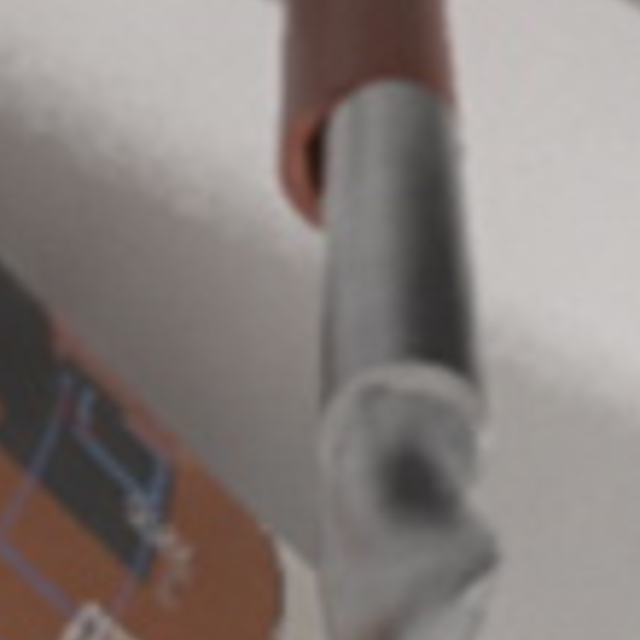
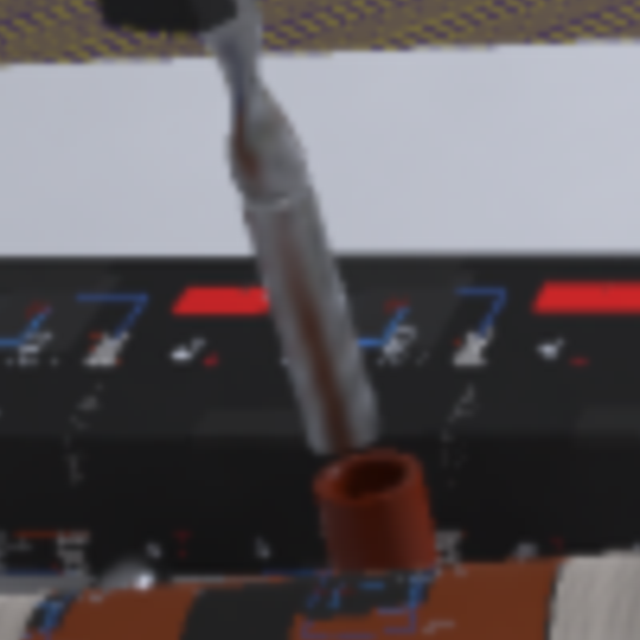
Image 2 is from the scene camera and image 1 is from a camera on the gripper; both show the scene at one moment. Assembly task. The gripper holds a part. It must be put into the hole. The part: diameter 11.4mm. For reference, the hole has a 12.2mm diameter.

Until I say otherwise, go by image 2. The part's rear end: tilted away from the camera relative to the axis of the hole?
Yes

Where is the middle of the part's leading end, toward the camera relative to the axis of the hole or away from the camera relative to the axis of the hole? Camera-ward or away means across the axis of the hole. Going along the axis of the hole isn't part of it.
Away

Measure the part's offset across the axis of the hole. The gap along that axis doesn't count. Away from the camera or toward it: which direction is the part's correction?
Toward the camera.

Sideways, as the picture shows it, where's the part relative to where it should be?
Too far left

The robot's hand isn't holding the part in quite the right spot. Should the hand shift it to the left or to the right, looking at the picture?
It should shift it to the right.

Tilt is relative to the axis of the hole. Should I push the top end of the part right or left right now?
Right

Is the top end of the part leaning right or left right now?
Left
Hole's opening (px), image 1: [371, 165]
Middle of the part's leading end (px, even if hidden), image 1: [393, 138]
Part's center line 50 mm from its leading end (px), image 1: [410, 513]
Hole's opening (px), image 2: [367, 476]
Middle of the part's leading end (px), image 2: [347, 442]
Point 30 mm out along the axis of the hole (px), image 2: [332, 308]
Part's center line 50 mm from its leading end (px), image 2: [264, 153]
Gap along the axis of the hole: 4.0 mm
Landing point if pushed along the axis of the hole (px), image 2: [352, 464]
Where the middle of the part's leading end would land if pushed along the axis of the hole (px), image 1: [392, 113]

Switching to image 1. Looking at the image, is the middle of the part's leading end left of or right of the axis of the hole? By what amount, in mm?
Right, 2.0 mm
